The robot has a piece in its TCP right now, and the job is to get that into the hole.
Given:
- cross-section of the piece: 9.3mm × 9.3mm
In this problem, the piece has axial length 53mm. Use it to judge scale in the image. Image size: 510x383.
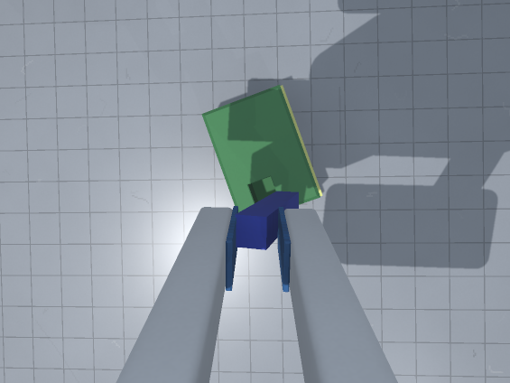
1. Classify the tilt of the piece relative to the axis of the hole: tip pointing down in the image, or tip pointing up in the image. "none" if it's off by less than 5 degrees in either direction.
none

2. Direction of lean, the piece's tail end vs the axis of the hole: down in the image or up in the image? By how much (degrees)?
Down, 1 degree
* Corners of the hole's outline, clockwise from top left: (247, 184), (270, 176), (278, 199), (256, 207)
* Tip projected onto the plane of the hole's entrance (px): (287, 200)

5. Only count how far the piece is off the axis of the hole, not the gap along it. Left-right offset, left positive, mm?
-10.5 mm
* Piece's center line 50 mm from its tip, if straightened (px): (291, 227)

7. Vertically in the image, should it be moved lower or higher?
Higher

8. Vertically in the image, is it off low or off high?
Low
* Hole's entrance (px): (263, 191)
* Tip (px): (287, 202)

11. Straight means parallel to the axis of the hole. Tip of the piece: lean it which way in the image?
Left

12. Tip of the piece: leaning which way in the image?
Right
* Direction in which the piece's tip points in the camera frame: [0.28, -0.04, 0.96]

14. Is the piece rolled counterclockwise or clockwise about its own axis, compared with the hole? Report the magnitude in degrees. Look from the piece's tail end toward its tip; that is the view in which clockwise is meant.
Clockwise, 21 degrees
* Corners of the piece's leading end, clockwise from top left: (276, 190), (298, 192), (298, 214), (276, 213)
